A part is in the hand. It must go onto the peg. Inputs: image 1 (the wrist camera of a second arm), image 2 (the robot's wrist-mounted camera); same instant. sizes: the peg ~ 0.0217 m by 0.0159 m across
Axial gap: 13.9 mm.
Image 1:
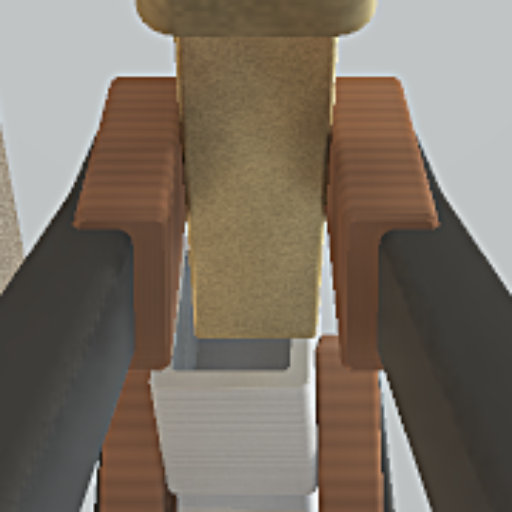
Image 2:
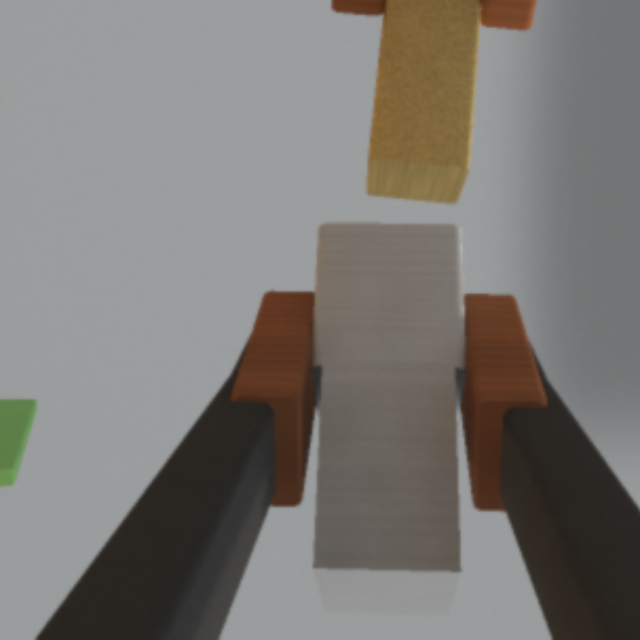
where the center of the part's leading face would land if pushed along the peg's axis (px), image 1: (234, 259)
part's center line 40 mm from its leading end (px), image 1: (256, 482)
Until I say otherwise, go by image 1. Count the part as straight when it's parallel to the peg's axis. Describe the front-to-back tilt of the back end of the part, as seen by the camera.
Leaning toward the camera
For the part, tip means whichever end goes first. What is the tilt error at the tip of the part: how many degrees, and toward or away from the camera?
15° away from the camera
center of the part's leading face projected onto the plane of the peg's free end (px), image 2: (397, 181)
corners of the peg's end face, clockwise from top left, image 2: (367, 158), (470, 168), (456, 204), (365, 195)
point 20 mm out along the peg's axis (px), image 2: (403, 303)
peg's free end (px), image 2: (414, 182)
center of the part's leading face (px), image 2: (389, 263)
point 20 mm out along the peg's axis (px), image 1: (255, 327)
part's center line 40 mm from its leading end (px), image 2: (387, 521)
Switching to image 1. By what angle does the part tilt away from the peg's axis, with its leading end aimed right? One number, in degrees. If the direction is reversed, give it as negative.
-4
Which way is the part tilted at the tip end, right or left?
Left
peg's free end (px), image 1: (255, 261)
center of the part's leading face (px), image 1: (235, 306)
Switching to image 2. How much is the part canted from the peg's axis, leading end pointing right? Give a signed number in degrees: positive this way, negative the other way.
-5
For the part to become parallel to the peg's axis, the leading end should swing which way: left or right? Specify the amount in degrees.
right, 5°
